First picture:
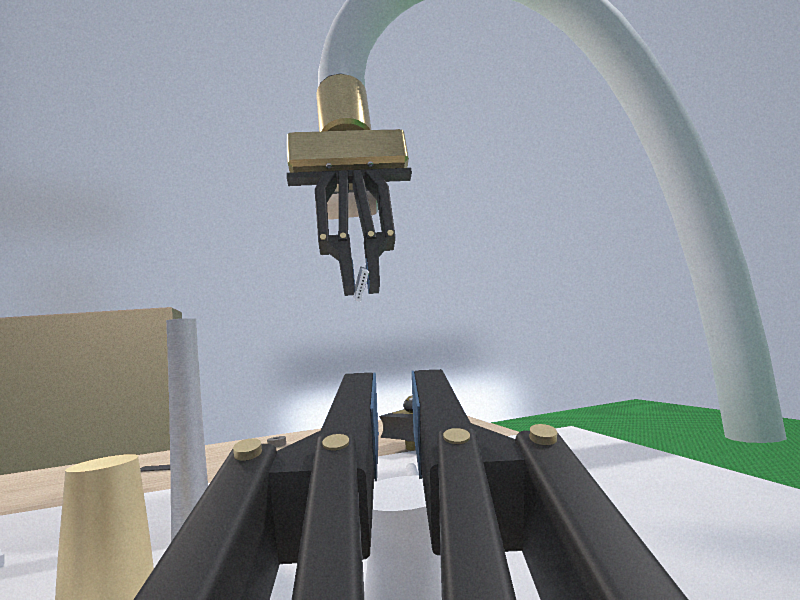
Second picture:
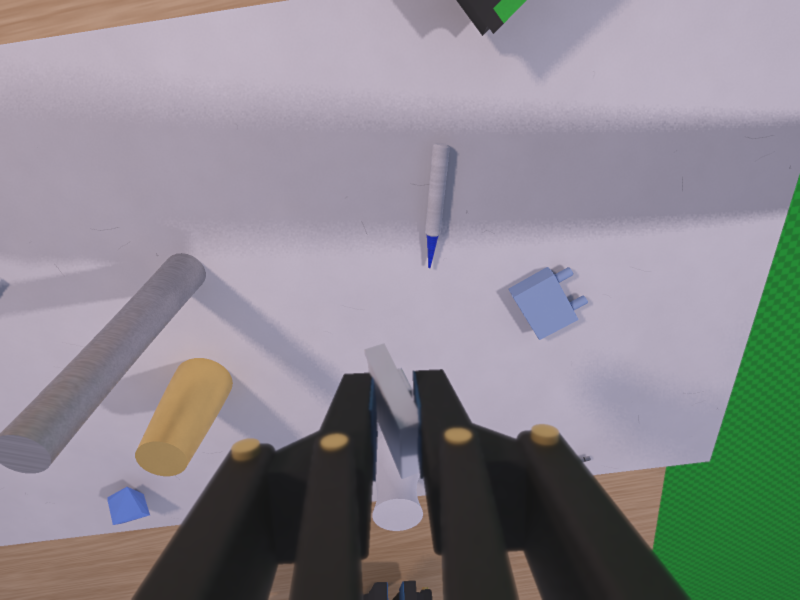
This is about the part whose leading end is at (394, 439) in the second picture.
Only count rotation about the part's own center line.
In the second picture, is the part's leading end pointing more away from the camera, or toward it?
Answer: Away

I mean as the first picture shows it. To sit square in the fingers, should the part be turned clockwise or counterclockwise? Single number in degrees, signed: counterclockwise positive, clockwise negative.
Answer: +19

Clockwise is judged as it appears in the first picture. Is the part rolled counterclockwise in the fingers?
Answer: No
